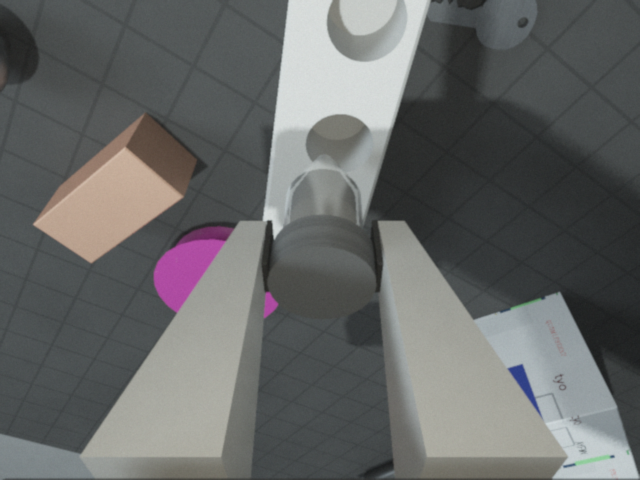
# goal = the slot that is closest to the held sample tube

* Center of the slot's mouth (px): [339, 145]
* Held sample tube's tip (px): [324, 161]
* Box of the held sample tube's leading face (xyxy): [316, 154, 333, 168]
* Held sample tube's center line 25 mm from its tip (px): [323, 205]
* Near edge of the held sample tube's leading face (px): [324, 154]
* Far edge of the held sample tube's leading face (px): [325, 168]
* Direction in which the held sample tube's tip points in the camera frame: [0.02, -0.68, 0.73]
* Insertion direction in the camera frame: [0.00, -0.66, 0.75]
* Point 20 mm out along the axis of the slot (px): [341, 174]
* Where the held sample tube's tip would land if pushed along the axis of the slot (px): [324, 144]
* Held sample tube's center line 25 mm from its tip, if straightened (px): [325, 204]
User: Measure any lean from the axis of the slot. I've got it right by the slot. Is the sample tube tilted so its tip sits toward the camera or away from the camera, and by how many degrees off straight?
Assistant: Tip toward the camera, 2°
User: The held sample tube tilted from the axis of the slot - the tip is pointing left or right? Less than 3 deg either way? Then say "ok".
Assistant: ok
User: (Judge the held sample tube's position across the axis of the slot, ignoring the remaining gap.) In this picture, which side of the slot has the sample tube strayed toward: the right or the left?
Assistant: It has strayed toward the left.
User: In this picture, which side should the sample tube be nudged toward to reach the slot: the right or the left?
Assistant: It should be nudged toward the right.
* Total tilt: 2 deg
